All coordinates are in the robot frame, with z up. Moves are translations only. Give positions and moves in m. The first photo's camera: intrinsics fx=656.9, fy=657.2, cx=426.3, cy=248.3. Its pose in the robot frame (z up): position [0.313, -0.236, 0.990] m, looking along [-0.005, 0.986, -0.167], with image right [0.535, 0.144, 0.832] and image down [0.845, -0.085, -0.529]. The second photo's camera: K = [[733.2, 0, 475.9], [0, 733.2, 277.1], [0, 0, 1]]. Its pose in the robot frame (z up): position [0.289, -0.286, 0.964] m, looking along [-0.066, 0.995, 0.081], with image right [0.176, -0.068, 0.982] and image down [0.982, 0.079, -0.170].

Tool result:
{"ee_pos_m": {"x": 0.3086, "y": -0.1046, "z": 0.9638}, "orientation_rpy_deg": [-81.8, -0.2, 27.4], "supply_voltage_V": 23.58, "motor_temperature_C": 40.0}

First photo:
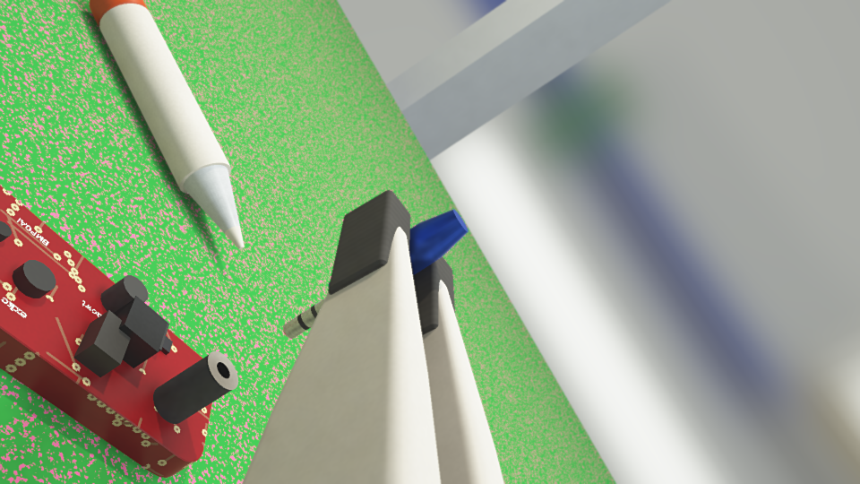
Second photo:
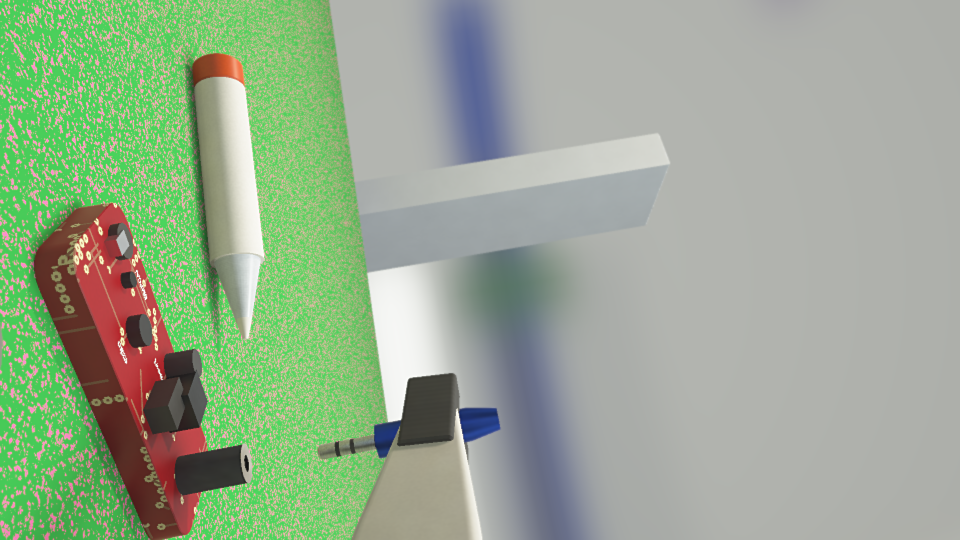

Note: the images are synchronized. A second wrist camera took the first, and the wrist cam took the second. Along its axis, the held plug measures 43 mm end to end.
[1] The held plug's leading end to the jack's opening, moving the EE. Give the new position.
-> {"x": 0.3081, "y": -0.1035, "z": 0.9467}
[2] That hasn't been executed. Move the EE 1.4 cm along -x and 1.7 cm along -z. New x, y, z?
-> {"x": 0.2946, "y": -0.1046, "z": 0.9468}
